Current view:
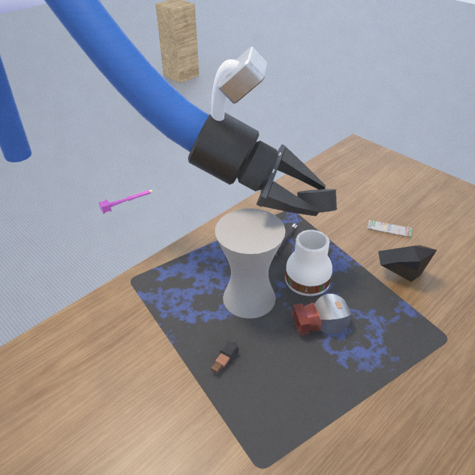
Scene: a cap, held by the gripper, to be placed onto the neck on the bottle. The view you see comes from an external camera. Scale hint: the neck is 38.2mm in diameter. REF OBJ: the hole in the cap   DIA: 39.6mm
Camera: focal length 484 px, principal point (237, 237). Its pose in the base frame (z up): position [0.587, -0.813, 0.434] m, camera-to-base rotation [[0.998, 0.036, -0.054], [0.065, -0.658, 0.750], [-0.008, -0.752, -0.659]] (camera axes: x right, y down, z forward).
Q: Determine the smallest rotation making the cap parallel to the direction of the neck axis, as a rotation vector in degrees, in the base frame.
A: [32, 7, 0]
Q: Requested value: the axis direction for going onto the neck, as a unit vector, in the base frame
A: [0.00, 0.00, -1.00]
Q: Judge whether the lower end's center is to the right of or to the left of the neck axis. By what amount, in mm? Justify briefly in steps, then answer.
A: Lower end at (317, 210), neck at (312, 240)
Gap along the axis ≈ 34.0 mm
Pushed straight on, it lands at (314, 233)
Its miss has a component of 1.1 px to the right
Scale that way ≈ 0.88 px/mm
Offset = 1.1 / 0.88 = 1.2 mm
Final answer: 1.2 mm right
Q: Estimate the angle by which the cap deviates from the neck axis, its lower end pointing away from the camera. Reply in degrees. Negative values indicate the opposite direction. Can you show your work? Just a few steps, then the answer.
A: If it were straight, the cap would be seen about 52° from end-on
It's seen about 84° from end-on
Its tail end leans 84 - 52 = 32° further from the camera, so its lower end points nearer to the camera
Final answer: -32
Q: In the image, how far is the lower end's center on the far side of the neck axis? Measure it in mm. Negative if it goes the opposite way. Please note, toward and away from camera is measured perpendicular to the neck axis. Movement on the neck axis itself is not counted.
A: 11.9
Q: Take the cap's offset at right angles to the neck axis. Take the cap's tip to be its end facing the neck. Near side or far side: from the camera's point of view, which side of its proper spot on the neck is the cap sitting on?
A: Far side
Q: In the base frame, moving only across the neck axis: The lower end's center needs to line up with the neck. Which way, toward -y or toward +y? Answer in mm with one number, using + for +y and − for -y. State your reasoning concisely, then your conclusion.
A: Move to the right ≈ -1.3 mm, along [0.99, -0.13, 0.00]
Move further from the camera ≈ -11.9 mm, along [0.13, 0.99, 0.00]
y: -1.3 × -0.13 + -11.9 × 0.99 = -11.6 mm
Final answer: -11.6
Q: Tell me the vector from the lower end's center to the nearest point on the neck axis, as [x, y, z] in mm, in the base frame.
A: [-2.9, -11.7, 0.0]
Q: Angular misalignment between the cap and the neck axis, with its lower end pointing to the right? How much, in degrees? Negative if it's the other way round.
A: 10
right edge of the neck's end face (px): (328, 242)
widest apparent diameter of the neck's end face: 32 px
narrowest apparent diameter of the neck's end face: 21 px
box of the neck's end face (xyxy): [296, 229, 328, 251]
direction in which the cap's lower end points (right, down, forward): [0.08, 0.98, 0.15]
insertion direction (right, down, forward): [0.01, 0.75, 0.66]
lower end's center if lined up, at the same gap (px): (315, 217)
